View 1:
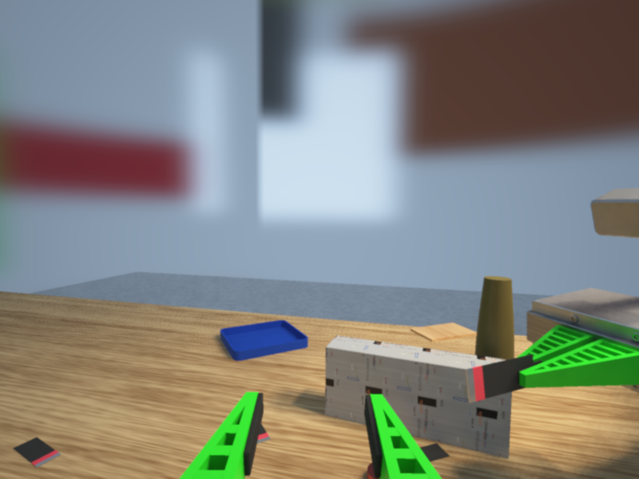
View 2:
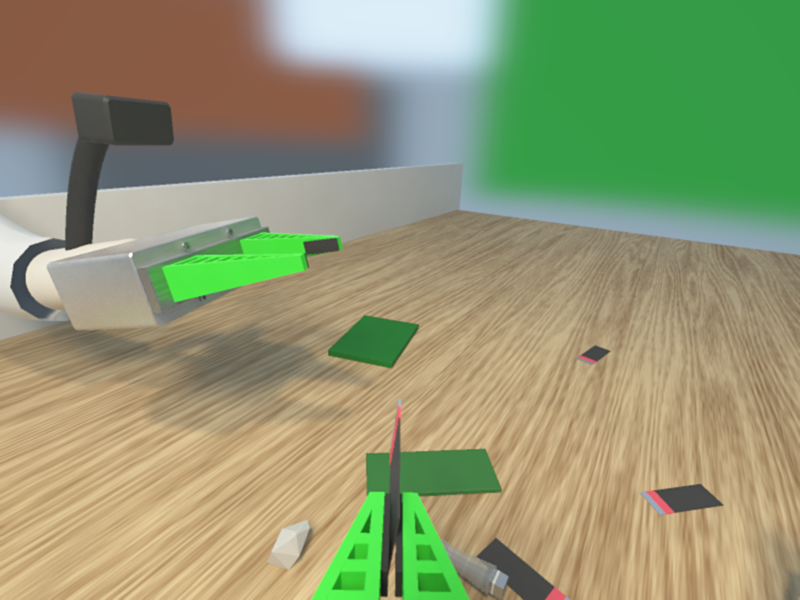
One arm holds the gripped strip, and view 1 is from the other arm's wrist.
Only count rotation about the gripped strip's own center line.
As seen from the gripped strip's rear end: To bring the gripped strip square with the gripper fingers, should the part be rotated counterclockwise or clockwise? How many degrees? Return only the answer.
counterclockwise, 8 degrees
